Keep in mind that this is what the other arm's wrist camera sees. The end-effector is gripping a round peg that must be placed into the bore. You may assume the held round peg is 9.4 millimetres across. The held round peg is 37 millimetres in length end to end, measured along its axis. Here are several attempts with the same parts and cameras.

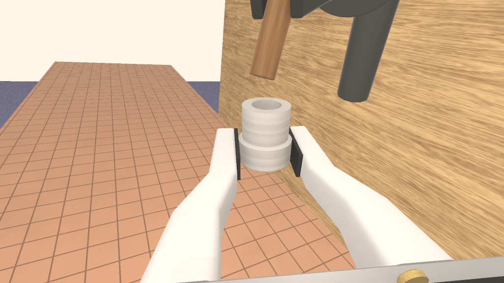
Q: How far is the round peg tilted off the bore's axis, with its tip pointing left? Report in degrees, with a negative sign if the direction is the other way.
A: 13
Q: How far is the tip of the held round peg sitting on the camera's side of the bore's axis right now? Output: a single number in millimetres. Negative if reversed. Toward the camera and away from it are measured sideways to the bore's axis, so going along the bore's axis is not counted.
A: -0.2
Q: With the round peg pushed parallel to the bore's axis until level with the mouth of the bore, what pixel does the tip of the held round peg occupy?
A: [261, 104]
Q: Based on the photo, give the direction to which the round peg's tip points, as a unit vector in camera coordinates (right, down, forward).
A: [-0.25, 0.95, 0.19]
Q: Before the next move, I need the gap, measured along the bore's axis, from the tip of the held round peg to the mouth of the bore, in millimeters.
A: 10.2

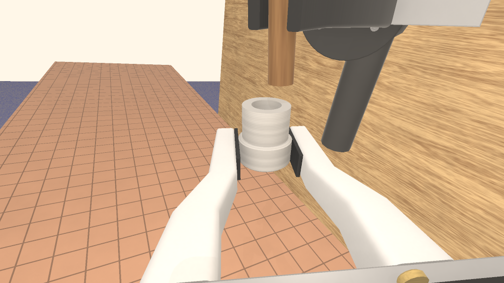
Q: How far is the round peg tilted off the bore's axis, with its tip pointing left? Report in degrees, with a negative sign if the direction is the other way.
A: -2
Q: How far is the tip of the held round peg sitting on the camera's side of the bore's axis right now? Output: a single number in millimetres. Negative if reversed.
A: -2.0
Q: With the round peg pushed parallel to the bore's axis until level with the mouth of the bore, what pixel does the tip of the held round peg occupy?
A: [279, 103]
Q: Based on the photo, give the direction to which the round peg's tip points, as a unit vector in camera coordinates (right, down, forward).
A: [0.02, 0.90, 0.44]
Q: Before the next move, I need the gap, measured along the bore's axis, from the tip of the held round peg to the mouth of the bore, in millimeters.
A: 7.7

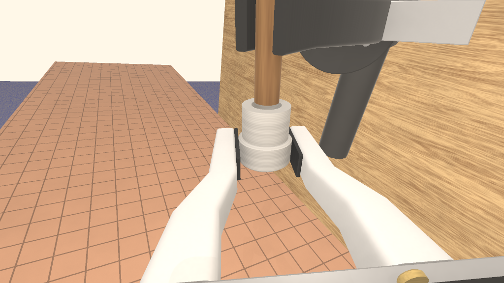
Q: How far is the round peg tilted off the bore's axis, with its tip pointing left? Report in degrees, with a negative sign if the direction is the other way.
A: 0
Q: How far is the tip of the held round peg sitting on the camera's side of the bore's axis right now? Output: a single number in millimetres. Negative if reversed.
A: 0.0
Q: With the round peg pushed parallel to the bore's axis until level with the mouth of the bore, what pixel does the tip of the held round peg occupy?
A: [266, 104]
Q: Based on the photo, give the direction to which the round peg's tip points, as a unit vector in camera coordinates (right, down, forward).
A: [-0.01, 0.89, 0.46]
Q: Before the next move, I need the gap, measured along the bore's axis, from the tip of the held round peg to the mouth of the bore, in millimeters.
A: 1.2

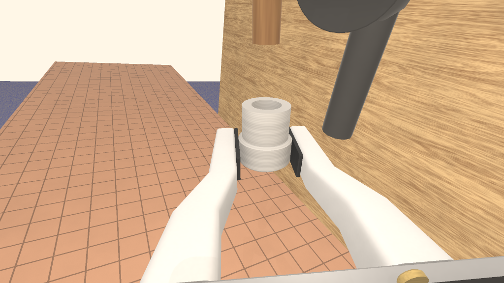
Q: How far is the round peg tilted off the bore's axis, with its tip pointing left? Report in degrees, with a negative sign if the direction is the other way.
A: 0
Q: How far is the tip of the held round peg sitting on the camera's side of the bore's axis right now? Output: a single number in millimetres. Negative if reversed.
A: -1.1
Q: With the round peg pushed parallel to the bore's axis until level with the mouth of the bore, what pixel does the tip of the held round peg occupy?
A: [263, 103]
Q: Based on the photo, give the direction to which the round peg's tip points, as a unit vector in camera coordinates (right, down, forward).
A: [-0.01, 0.89, 0.46]
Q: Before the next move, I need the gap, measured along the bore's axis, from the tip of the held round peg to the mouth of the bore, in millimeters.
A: 21.3

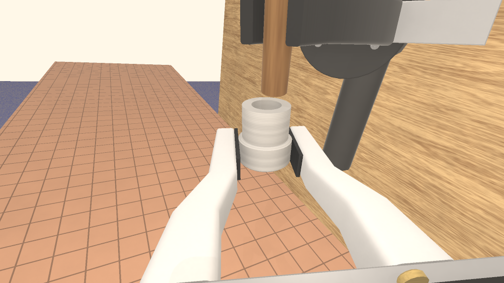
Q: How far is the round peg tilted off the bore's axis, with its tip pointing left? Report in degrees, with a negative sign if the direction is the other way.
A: 1
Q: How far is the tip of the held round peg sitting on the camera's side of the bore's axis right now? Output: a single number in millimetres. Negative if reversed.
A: 1.4
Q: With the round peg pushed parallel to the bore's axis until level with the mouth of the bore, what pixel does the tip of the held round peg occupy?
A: [273, 106]
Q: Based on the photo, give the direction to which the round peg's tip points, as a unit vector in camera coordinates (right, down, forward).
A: [-0.02, 0.79, 0.62]
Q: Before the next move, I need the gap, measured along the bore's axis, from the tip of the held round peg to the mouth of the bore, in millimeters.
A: 5.7

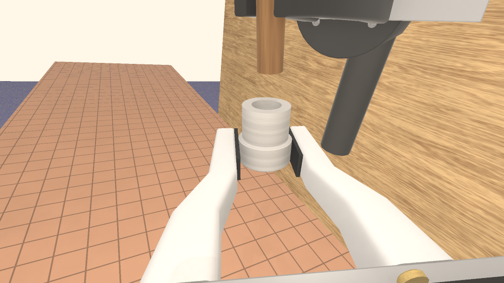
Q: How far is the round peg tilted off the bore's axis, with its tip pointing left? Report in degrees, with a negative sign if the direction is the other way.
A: -2
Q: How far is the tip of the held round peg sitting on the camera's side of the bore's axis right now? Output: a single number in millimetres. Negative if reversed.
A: -1.4
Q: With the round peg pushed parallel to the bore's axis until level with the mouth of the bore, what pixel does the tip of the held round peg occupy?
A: [268, 103]
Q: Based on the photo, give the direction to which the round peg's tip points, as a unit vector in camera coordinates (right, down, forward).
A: [0.02, 0.85, 0.53]
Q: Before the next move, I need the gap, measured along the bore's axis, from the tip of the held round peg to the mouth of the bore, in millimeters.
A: 12.3

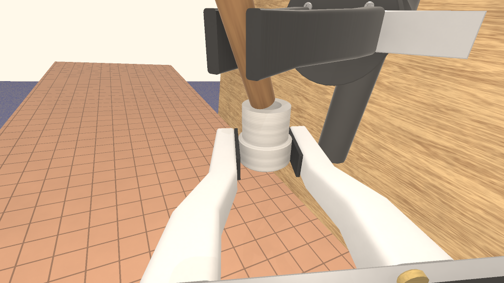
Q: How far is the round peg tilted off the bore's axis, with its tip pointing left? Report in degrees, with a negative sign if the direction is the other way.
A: -13
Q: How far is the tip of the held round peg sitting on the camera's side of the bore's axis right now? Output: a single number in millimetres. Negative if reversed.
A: 2.3
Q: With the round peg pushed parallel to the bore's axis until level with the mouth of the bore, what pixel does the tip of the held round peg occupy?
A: [262, 106]
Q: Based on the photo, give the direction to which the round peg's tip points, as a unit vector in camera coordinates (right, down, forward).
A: [0.24, 0.60, 0.77]
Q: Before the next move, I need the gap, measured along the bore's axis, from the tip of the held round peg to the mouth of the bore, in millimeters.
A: 2.5
